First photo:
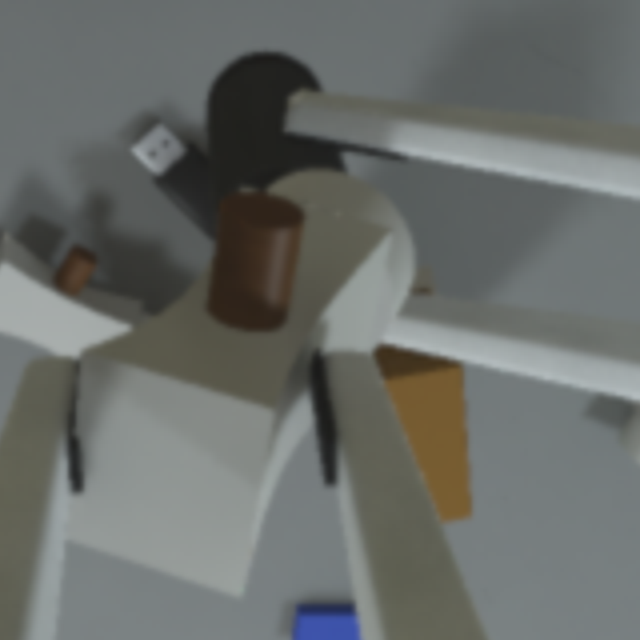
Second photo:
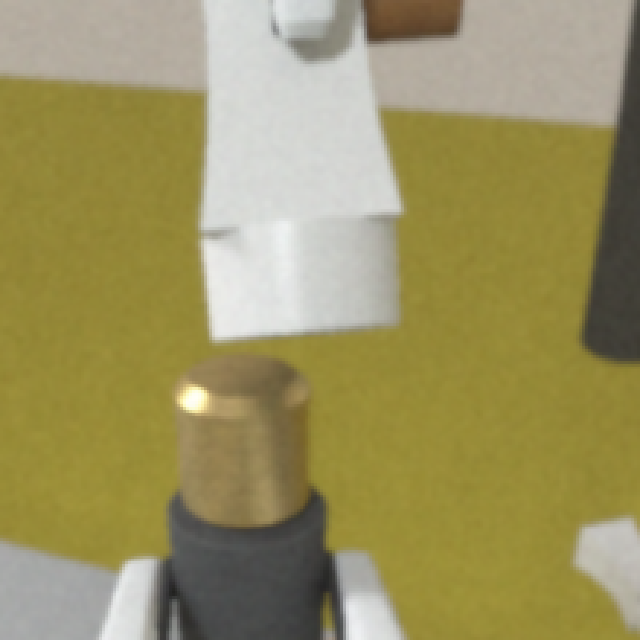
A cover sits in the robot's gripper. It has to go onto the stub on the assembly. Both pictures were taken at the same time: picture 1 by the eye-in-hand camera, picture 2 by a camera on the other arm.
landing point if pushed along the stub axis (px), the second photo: [306, 379]
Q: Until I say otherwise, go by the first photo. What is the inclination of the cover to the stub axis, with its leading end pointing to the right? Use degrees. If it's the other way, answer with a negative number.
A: 21
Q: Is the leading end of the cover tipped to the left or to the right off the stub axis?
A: right
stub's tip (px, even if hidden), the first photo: [298, 289]
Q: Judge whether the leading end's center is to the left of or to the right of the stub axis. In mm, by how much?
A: 5.5 mm right
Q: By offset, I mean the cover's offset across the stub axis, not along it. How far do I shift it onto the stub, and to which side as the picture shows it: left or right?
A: 5.5 mm to the left
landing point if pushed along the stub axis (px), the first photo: [324, 236]
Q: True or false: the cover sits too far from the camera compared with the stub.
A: False
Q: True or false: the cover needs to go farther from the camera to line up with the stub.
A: True
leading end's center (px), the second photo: [306, 333]
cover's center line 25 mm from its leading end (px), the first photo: [274, 328]
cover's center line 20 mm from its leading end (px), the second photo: [293, 174]
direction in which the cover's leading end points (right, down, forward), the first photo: [0.30, -0.50, 0.81]
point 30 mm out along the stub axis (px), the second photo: [232, 143]
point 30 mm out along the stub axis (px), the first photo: [315, 385]
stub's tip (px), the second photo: [241, 374]
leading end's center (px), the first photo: [328, 254]
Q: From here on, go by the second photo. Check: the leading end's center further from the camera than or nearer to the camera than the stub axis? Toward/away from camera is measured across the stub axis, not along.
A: nearer
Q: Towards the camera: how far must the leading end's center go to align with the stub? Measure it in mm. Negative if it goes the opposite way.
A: -2.1
